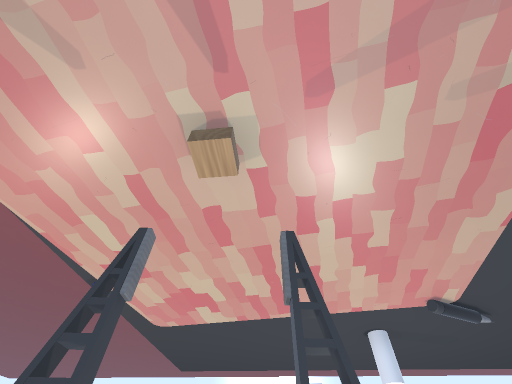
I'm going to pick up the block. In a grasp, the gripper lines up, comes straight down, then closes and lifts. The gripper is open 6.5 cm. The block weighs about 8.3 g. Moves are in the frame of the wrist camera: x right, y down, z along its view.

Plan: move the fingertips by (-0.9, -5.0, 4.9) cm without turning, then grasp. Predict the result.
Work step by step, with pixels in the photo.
Open fingertips: (169, 152) and (260, 154)
Their height above the table: 0.8 cm
Way in: clear.
The fingers overlap it by 0.8 cm from their tips.
Width at the pads: 2.9 cm
Once gripped, the pads press on it about 5° from head-on.
Weight: about 8.3 g
Center of mass: (215, 153), 0.0 cm horizontally from the middle of where it's gripped
The pads can hold that.
Answer: It's held firmly, and lifts cleanly.
